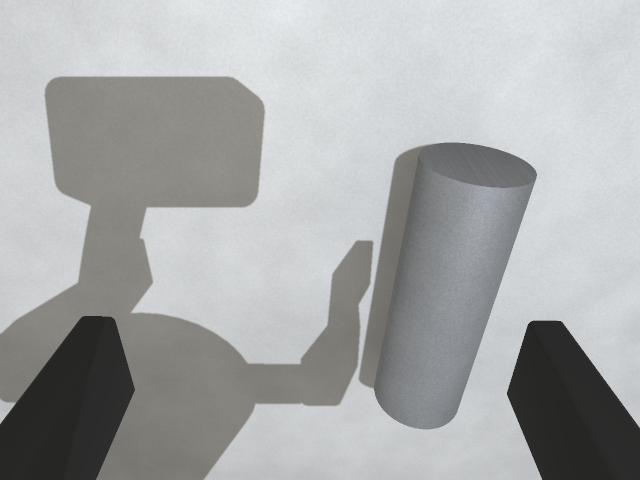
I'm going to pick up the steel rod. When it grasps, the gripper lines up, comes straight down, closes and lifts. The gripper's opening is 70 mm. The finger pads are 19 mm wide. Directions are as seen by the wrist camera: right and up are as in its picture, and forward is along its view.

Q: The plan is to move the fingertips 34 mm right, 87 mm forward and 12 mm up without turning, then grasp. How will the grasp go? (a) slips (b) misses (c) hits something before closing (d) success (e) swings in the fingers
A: d

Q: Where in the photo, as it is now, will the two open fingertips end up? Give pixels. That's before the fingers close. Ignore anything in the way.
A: (318, 263) and (512, 265)

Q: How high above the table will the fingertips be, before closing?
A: 8 mm

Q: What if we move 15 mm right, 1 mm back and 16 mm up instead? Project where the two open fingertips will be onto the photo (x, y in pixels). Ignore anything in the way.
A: (206, 269) and (602, 273)
